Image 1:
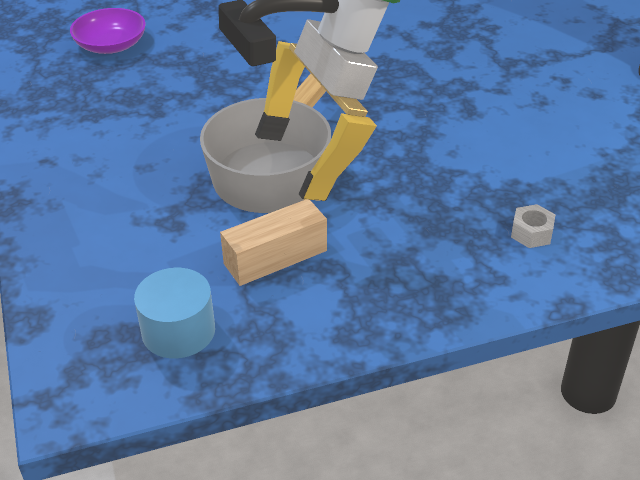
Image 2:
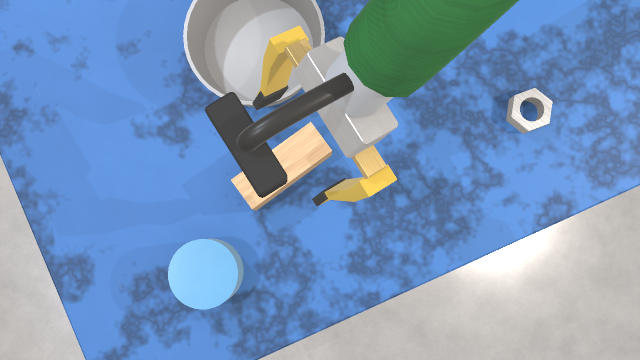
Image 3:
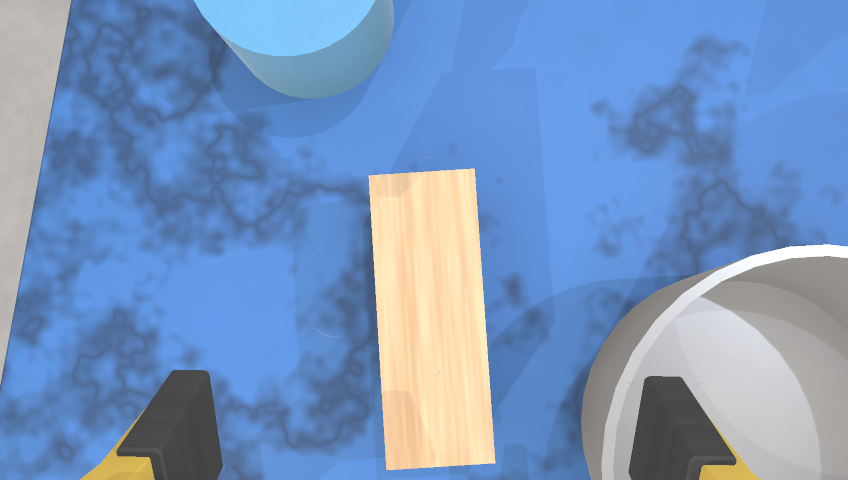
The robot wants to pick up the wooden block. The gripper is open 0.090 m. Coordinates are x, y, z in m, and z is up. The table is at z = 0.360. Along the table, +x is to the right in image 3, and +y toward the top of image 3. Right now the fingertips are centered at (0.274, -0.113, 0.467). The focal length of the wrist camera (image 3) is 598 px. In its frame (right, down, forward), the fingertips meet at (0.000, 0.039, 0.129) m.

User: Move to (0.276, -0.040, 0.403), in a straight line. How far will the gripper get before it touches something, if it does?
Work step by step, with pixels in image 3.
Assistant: Path of the gripper's tip: (425, 423) to (432, 150)
Height above the table: 0.107 m to 0.043 m
Nothing is in the way.
Answer: All the way

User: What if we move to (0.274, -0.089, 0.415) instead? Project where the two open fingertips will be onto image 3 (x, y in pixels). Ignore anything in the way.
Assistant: (278, 298) and (574, 302)

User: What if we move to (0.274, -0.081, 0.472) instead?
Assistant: (211, 272) and (640, 278)

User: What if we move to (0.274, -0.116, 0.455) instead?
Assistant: (233, 421) and (618, 427)

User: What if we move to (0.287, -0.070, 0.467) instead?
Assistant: (283, 221) and (694, 225)

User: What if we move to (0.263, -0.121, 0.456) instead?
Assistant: (184, 445) and (571, 450)

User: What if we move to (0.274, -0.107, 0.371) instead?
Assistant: (306, 342) and (546, 346)
